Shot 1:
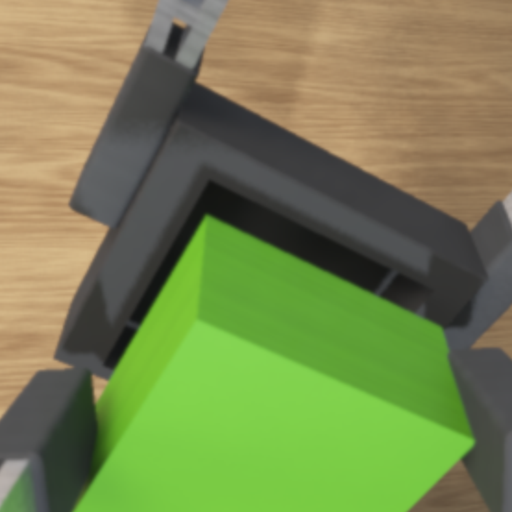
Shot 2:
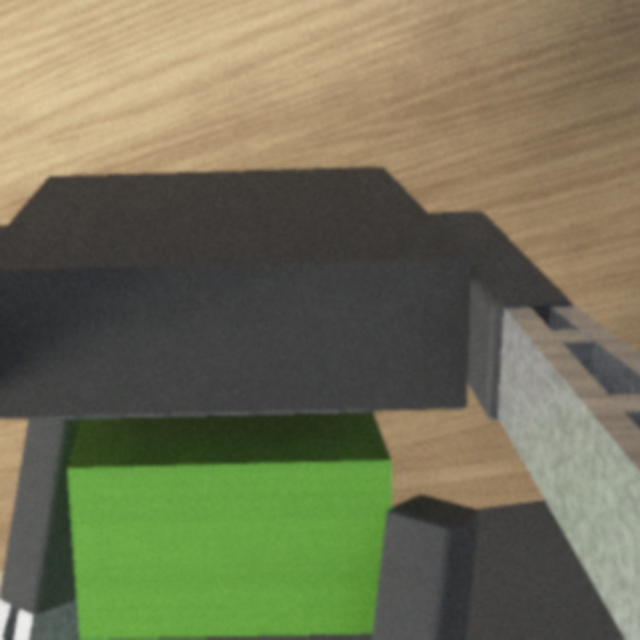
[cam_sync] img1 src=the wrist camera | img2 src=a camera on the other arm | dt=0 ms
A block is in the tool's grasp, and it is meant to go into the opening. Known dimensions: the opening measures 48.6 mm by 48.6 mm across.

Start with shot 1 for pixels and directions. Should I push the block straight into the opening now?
Yes. It's lined up and straight, so guide it straight in.
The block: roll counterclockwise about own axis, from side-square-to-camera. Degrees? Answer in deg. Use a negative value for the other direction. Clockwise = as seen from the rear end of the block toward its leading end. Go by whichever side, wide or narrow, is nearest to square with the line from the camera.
-30
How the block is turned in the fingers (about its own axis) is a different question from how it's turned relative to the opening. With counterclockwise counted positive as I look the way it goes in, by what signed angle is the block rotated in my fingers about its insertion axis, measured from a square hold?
-32°
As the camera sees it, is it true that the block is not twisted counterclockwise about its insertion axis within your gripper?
Yes
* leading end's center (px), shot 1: (262, 366)
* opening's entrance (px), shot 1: (262, 329)
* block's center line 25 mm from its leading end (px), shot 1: (263, 465)
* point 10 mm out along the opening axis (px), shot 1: (262, 361)
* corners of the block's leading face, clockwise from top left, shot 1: (206, 215), (441, 327), (305, 484), (95, 403)
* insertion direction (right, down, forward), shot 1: [0.01, -0.58, 0.81]
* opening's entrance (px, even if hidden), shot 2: (224, 328)
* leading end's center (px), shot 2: (226, 390)
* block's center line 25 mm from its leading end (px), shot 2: (230, 520)
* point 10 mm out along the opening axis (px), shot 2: (226, 382)
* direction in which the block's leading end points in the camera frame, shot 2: [-0.04, -0.98, -0.20]
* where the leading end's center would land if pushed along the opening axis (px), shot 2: (224, 328)
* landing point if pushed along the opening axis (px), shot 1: (261, 329)
